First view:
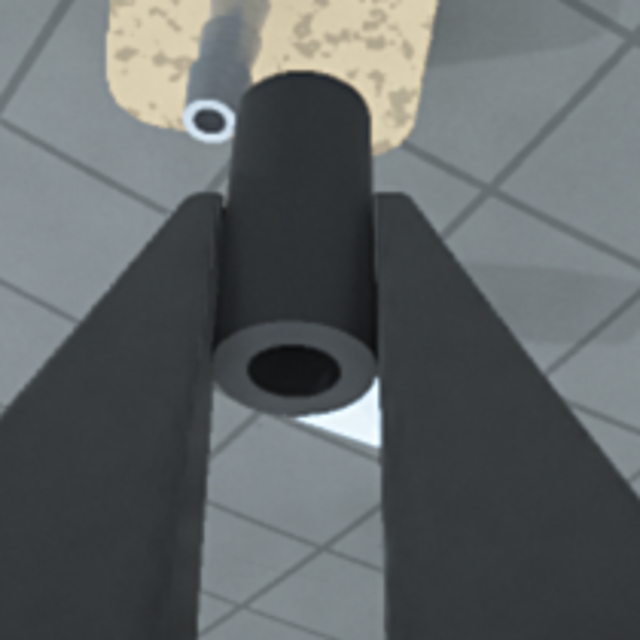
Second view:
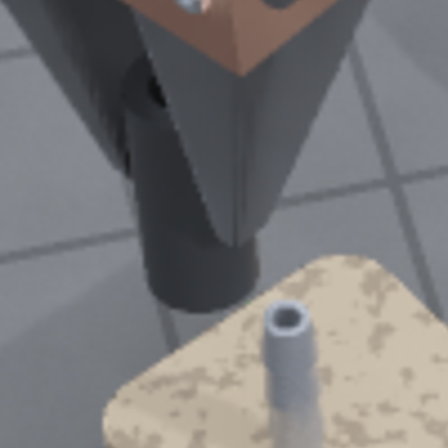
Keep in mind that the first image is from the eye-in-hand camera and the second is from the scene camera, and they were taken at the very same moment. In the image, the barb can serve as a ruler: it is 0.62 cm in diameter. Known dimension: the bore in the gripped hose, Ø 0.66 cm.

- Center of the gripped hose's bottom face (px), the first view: [303, 119]
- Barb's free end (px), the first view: [209, 121]
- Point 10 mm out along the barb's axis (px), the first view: [190, 195]
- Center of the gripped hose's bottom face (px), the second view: [202, 273]
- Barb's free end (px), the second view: [286, 317]
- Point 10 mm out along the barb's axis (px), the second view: [281, 258]
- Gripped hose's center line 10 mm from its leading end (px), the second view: [195, 206]
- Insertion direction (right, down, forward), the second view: [-0.07, 0.54, 0.84]
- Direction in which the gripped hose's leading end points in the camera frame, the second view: [-0.05, 0.62, 0.78]
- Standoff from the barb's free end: 3 mm
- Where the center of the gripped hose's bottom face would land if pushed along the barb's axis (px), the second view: [204, 289]
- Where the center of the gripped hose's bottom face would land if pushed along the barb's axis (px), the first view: [306, 100]
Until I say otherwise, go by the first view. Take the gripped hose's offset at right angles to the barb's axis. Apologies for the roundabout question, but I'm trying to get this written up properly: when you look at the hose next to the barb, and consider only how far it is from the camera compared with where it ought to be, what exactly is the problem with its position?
It's too close to the camera
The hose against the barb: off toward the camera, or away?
toward the camera
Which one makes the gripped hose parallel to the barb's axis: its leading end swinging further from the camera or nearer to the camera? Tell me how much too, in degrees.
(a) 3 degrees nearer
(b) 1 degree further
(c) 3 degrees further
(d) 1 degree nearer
c
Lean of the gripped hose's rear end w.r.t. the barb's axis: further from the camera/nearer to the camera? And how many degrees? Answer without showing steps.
3 degrees further
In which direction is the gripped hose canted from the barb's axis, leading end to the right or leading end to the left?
Left
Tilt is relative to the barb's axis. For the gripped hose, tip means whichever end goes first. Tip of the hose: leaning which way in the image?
Left
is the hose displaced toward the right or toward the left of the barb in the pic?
toward the right
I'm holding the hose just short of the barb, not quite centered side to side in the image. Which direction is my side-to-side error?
Rightward.
